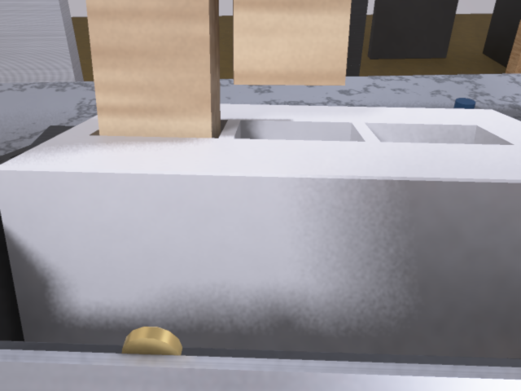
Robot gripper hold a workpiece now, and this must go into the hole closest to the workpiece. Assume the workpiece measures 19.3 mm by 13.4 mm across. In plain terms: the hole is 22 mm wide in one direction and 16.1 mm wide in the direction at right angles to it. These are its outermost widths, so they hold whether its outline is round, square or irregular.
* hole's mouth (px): (297, 129)
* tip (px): (285, 80)
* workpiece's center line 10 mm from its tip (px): (287, 23)
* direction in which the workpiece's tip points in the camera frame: [-0.02, 0.94, 0.34]
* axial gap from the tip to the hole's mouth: 8 mm
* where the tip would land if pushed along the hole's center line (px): (284, 124)
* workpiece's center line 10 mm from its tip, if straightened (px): (287, 23)
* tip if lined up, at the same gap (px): (299, 83)
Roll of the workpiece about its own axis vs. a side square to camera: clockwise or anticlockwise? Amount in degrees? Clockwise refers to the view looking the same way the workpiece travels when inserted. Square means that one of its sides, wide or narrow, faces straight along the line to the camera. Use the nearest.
anticlockwise, 7°
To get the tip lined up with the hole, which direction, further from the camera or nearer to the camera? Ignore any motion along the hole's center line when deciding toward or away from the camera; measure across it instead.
nearer
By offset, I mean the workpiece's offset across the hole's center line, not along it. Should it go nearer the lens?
Yes
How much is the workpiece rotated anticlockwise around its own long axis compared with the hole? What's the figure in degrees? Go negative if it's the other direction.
6
